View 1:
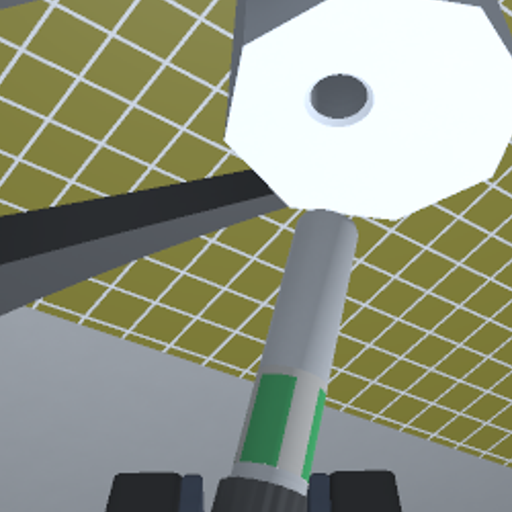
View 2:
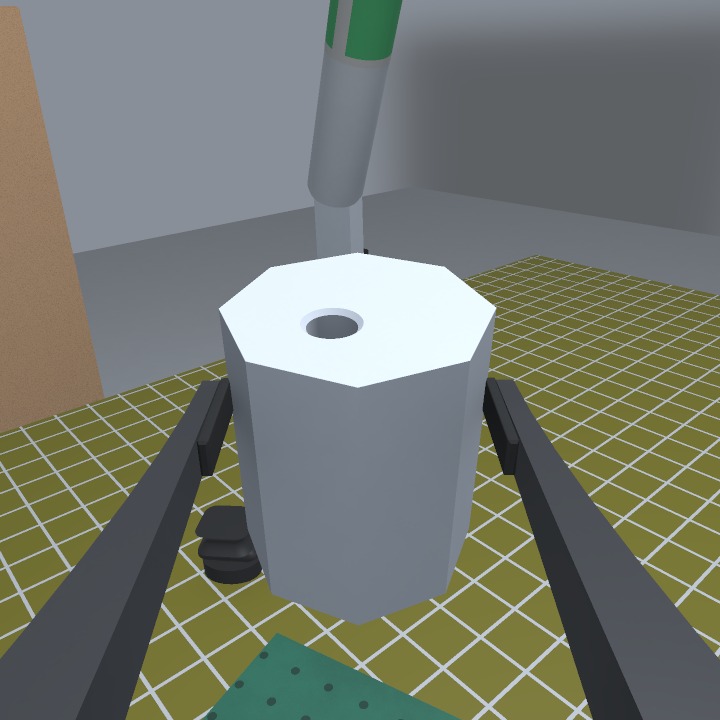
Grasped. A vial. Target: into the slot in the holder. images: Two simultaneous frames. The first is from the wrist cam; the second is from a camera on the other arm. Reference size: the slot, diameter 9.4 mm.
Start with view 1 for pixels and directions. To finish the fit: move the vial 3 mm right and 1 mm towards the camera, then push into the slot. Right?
No. Tilt the vial's rear end 15 degrees right and 12 degrees towards the camera, pivoting on its leading end. Then make that move, and guide it straight in.
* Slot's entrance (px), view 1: [339, 100]
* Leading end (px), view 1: [328, 224]
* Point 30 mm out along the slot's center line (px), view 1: [351, 246]
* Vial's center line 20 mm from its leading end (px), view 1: [295, 366]
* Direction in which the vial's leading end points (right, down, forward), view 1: [0.20, -0.74, 0.64]
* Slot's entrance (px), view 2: [331, 322]
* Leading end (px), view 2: [334, 192]
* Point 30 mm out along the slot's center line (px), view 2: [327, 151]
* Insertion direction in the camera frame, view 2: [0.00, 0.84, 0.54]
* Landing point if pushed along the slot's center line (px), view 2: [337, 331]
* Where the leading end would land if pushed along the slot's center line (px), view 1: [322, 108]

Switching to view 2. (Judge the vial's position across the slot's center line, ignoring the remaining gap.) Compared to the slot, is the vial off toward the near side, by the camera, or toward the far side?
Toward the near side, 3 mm.
